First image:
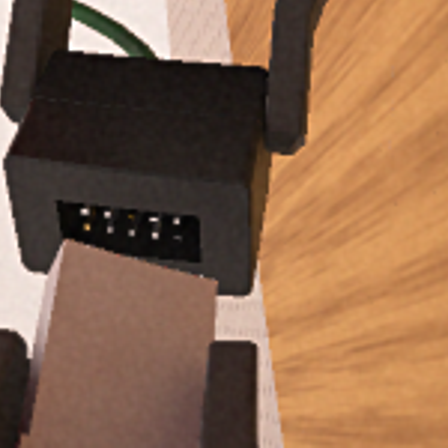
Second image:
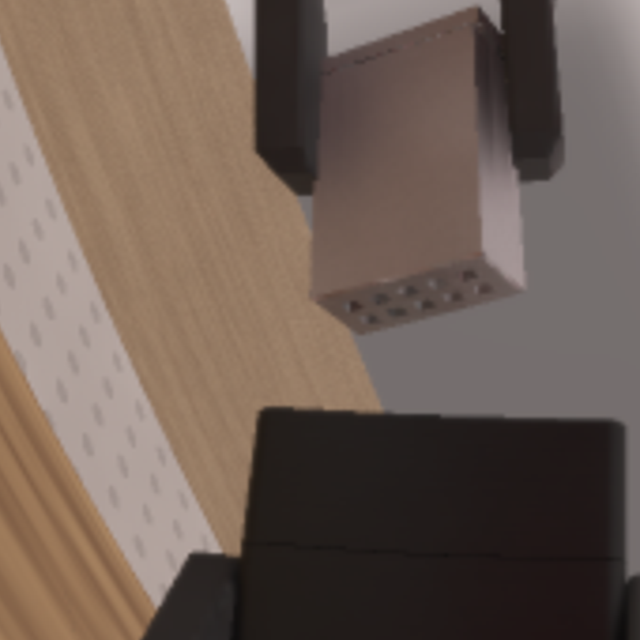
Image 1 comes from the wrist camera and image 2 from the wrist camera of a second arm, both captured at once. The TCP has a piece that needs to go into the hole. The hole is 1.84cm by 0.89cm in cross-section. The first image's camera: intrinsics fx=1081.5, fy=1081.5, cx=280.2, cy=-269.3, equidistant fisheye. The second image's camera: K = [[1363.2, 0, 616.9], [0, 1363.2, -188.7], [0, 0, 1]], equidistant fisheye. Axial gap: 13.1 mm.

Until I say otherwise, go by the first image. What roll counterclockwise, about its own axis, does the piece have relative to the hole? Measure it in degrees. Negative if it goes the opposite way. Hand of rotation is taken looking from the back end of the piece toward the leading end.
-22
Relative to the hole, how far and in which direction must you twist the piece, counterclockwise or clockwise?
Twist it 22° counterclockwise.
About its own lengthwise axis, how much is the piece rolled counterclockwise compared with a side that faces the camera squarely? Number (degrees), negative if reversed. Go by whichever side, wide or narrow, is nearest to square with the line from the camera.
-13
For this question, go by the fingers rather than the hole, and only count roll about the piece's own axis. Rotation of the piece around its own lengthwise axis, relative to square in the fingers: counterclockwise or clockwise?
clockwise
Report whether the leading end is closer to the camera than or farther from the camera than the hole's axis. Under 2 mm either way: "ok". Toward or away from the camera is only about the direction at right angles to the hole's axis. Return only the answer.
closer
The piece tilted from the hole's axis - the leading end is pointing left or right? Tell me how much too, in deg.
7° left
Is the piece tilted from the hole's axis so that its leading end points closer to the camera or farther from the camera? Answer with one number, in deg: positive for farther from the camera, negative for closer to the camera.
-2
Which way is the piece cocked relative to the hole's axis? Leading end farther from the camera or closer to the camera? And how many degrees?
2° closer
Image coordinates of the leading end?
(130, 279)
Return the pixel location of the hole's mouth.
(128, 232)
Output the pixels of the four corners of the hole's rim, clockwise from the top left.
(55, 199), (199, 216), (201, 263), (63, 247)
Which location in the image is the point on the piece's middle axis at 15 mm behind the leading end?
(118, 385)
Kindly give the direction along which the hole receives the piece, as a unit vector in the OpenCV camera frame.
[0.09, -0.33, 0.94]
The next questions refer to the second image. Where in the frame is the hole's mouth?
(452, 452)
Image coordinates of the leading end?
(417, 298)
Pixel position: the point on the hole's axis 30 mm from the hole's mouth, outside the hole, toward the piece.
(470, 171)
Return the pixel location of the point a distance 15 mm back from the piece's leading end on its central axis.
(415, 164)
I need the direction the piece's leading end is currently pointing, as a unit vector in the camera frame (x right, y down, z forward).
[0.10, 0.66, -0.75]
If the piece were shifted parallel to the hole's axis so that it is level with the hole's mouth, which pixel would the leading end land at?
(406, 431)
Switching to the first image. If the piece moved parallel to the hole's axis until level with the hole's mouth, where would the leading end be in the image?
(151, 204)
